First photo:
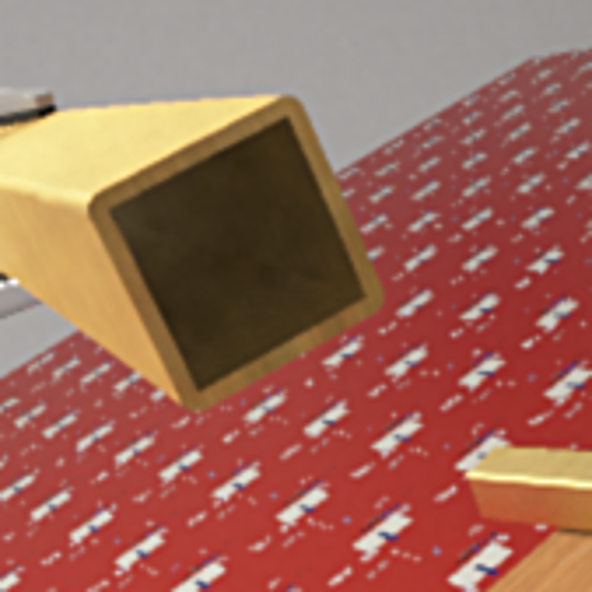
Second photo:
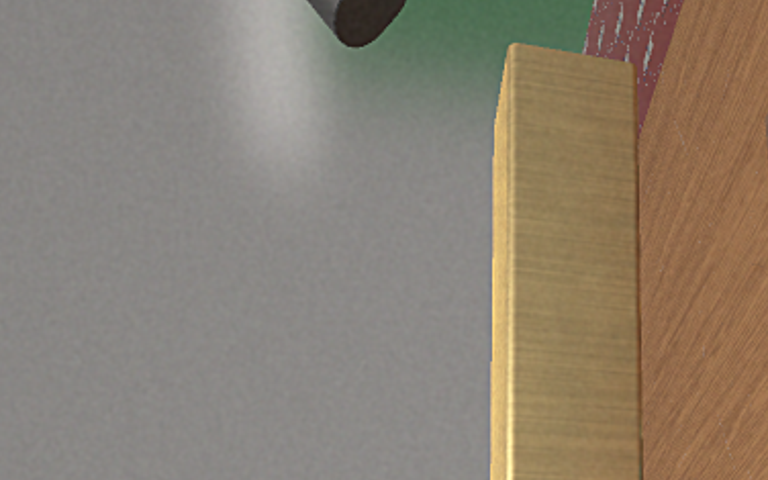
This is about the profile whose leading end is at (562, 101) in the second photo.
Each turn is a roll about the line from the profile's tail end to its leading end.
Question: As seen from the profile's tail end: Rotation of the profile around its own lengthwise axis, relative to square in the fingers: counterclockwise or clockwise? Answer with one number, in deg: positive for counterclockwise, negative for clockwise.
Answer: -14
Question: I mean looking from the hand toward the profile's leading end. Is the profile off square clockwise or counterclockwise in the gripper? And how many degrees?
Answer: 14° clockwise
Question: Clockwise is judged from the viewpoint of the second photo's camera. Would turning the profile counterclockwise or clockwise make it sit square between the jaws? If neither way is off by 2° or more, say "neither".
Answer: Counterclockwise
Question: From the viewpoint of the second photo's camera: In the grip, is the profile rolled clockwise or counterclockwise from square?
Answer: Clockwise
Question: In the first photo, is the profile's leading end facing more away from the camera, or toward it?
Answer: Toward
